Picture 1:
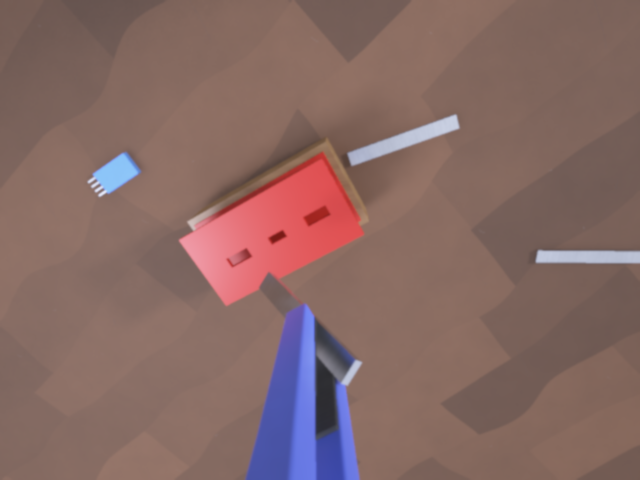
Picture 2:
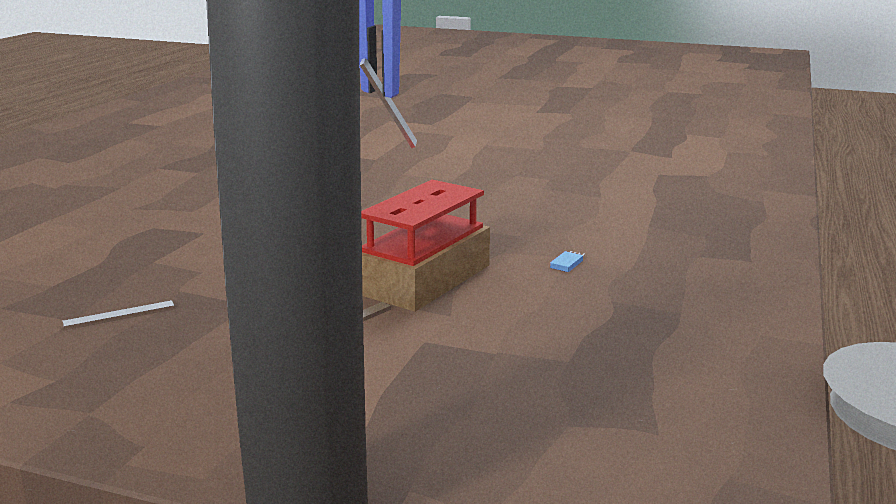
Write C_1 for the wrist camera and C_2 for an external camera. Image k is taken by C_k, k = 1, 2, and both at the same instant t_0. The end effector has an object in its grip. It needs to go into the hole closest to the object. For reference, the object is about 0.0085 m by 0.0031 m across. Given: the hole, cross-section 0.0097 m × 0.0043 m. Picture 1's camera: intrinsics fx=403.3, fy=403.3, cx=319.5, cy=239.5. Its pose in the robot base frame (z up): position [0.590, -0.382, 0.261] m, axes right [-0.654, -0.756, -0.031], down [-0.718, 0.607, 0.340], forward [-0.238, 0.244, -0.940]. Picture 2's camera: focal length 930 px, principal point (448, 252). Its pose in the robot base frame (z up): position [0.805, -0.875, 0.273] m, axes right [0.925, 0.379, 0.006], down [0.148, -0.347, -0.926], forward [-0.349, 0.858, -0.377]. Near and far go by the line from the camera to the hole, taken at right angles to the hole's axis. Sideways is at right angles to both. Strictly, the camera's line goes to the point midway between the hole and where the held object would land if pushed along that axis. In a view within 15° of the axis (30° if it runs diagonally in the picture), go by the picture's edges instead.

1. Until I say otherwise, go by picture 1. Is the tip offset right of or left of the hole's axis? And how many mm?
2.4 mm right
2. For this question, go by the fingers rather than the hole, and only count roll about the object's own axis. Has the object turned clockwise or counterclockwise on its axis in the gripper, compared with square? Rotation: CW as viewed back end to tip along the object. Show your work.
Across its tip, its midline runs from (261, 288) to (271, 272)
Square in the fingers, that would run from (258, 286) to (274, 275)
So it's rolled about 29° counterclockwise
Final answer: Counterclockwise
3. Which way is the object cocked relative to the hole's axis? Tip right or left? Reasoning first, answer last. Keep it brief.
Tip at (266, 280)
50 mm back along its center line: (320, 339)
If it were straight, that would be at (242, 346)
The difference has a component of 72.2 px right
At about 2.95 px/mm, that's 72.2 / 2.95 = 24.5 mm
Its back end leans asin(24.5 / 50) = 29° that way, so its tip points left
Final answer: Left
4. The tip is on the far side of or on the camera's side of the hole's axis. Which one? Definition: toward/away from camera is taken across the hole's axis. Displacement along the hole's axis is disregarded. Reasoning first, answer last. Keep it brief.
Picture 1: tip at (266, 280), hole at (277, 237)
Picture 2: tip at (414, 144), hole at (418, 201)
Let g be the gap along the axis, d the offset away from picture 1's camera, and s the offset to the right in picture 1
s ≈ 2.4 mm
In picture 1 it looks 19.7 mm out along the axis: 0.36 g + 0.93 d - 0.01 s = 19.7
In picture 2 it looks 39.4 mm out along the axis: 0.95 g + 0.33 d - 0.02 s = 39.4
Solving: g = 39.5 mm, d = 5.9 mm
Final answer: Far side
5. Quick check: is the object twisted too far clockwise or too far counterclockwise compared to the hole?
counterclockwise
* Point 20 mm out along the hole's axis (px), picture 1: (271, 251)
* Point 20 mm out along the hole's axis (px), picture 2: (418, 174)
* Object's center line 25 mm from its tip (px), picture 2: (396, 115)
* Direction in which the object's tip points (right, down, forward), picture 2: [0.47, 0.72, 0.51]
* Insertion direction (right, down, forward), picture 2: [-0.01, 0.93, 0.38]
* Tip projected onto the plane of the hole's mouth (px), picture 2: (414, 199)
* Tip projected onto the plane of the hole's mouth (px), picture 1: (277, 248)
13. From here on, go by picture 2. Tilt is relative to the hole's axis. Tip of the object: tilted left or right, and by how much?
Right by 29°
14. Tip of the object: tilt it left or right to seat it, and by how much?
Left by 29°
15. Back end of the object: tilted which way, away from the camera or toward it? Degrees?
Toward the camera, 12°
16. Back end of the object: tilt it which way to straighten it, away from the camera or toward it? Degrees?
Away from the camera, 12°
